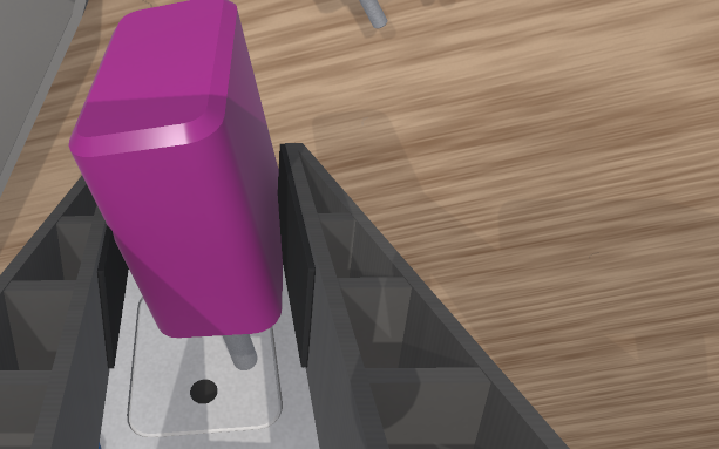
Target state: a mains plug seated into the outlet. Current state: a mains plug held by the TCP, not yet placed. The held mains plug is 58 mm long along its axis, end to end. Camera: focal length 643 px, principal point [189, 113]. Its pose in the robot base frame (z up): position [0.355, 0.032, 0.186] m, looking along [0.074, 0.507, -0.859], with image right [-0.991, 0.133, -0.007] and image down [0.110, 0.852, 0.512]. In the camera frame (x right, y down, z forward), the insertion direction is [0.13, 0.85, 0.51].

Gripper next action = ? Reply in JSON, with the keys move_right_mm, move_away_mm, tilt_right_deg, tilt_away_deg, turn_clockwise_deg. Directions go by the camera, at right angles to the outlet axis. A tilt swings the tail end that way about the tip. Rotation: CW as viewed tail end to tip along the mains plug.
{"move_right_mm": -9.7, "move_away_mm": 3.5, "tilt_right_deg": 8, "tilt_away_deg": 4, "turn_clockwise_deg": -7}
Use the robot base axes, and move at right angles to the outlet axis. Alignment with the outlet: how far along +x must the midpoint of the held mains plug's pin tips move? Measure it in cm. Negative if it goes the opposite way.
+1.0
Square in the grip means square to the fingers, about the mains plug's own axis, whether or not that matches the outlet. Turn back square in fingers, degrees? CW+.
-6.3°
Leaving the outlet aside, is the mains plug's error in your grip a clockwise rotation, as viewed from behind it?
Yes
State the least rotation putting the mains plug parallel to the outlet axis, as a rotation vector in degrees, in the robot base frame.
[5, 0, -8]
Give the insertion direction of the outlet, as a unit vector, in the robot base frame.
[0.00, 1.00, 0.00]
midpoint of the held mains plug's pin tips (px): [248, 314]
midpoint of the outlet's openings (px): [203, 349]
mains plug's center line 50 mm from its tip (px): [173, 105]
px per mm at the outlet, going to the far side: 4.1
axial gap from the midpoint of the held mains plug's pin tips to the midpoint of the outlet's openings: 1.2 cm
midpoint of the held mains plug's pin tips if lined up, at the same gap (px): [195, 308]
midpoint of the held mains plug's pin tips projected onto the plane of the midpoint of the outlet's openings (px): [253, 356]
